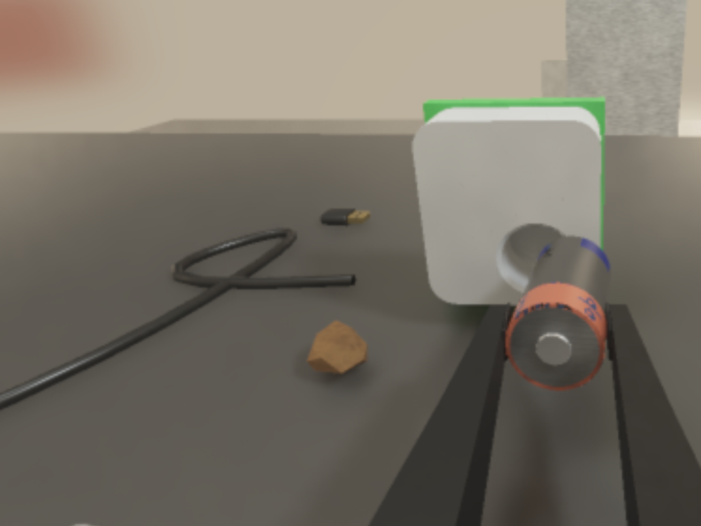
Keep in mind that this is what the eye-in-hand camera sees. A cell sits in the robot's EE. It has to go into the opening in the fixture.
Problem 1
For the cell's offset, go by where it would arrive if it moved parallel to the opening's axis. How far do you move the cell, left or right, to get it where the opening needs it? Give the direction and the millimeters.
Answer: 16.8 mm left
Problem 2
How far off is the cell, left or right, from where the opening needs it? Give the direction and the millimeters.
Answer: 16.8 mm right
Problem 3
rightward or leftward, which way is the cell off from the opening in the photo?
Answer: rightward
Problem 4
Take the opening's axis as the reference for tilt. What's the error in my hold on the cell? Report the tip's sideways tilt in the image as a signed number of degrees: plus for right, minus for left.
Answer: 5°
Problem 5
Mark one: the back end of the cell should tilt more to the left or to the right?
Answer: right
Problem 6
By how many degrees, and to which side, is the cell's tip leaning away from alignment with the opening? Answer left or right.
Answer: 5 degrees, right
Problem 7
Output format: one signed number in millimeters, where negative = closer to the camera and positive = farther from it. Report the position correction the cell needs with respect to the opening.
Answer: 2.0
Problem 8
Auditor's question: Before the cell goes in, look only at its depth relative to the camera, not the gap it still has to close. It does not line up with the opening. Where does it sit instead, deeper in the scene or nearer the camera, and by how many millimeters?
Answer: Nearer the camera, 2.0 mm
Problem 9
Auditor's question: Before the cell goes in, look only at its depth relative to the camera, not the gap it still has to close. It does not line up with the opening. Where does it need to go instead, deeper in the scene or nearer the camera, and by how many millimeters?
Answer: Deeper in the scene, 2.0 mm
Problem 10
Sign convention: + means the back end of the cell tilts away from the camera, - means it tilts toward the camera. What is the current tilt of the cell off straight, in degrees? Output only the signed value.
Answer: -4
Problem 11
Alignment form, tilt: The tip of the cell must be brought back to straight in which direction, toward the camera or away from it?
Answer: The tip must be brought back 4° toward the camera.
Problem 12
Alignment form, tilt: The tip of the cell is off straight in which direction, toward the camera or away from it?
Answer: The tip is off straight by 4° away from the camera.
